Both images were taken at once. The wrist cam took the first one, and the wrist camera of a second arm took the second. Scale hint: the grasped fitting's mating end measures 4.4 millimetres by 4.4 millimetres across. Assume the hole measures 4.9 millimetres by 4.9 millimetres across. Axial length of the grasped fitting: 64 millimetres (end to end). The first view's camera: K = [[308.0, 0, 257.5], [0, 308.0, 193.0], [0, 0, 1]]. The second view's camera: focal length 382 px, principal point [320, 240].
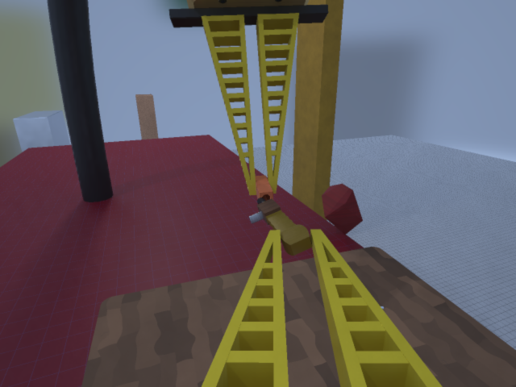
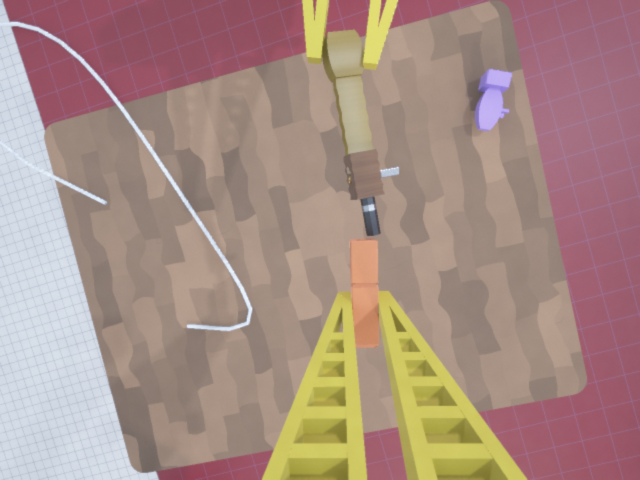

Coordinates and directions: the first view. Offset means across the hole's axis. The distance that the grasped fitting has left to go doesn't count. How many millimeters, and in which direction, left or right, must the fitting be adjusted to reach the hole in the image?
3.7 mm, right
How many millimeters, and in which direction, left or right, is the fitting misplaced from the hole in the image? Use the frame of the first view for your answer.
3.7 mm, left
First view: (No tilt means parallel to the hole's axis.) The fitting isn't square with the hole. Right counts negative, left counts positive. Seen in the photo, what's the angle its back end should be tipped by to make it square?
10°
